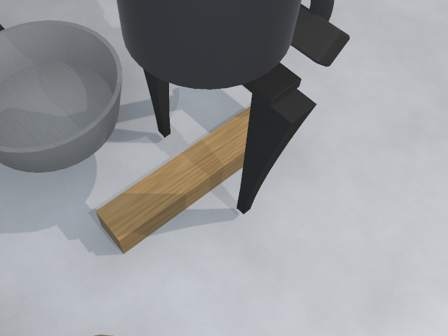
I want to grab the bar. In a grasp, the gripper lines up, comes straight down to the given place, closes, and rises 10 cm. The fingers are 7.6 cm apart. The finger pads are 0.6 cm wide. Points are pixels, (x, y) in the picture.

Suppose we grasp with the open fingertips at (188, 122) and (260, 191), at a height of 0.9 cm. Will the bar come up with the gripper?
Yes
